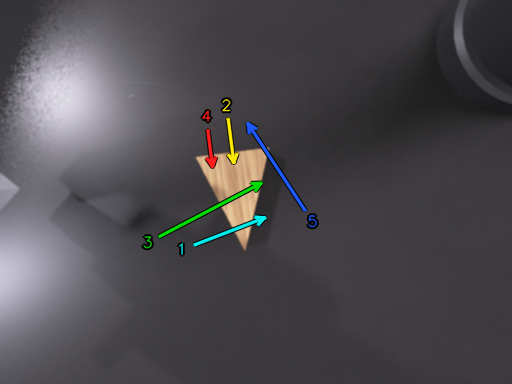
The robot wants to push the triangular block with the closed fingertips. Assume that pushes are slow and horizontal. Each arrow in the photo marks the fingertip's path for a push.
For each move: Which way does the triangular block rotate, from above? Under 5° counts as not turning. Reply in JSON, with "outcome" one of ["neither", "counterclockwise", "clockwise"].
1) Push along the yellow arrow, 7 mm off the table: {"outcome": "neither"}
